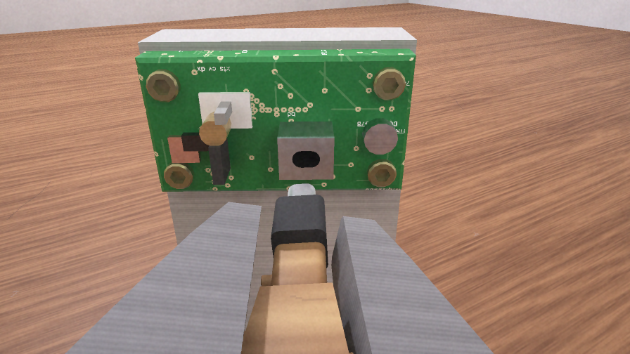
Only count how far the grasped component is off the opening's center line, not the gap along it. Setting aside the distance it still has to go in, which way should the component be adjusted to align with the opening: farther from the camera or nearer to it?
Nearer

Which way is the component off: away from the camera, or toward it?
away

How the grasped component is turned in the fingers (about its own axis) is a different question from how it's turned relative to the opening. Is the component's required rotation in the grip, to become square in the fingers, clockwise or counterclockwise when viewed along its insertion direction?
Clockwise

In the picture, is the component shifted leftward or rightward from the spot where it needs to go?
It's shifted leftward.

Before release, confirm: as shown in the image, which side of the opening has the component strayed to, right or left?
Left
